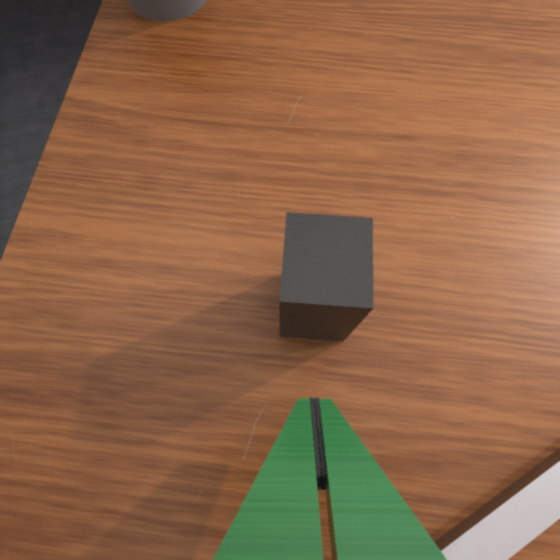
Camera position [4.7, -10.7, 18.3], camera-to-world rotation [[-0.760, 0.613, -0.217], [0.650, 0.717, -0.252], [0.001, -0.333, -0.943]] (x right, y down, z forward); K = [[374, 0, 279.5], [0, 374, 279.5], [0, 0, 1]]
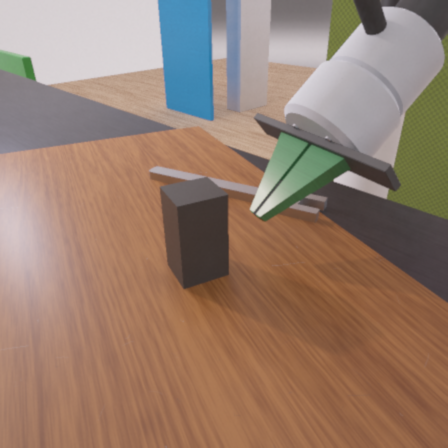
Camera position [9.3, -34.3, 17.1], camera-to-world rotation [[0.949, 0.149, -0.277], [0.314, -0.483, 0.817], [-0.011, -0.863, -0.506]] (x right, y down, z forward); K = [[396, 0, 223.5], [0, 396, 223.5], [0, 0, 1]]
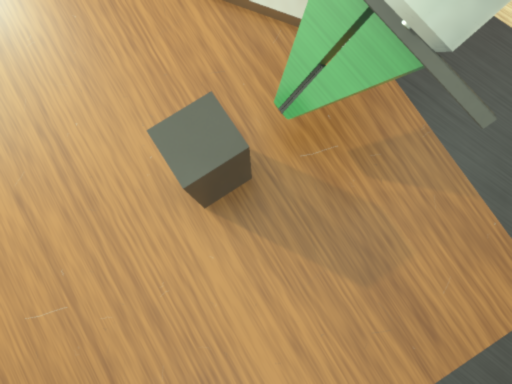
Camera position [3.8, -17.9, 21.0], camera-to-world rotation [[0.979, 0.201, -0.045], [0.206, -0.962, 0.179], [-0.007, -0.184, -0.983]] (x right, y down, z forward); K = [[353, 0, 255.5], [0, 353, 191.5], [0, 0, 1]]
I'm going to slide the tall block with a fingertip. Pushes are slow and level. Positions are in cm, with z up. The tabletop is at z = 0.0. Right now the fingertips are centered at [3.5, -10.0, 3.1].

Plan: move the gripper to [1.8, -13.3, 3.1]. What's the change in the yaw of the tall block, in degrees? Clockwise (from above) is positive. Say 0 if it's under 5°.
10

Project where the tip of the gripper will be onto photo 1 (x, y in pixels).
[292, 313]

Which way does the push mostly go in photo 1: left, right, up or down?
up

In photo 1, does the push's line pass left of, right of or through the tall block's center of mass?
Left of it

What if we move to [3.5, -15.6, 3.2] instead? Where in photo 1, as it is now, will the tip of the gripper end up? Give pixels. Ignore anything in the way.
[225, 298]

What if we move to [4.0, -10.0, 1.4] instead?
[302, 411]

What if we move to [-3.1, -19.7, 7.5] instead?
[281, 75]

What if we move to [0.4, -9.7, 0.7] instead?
[364, 363]
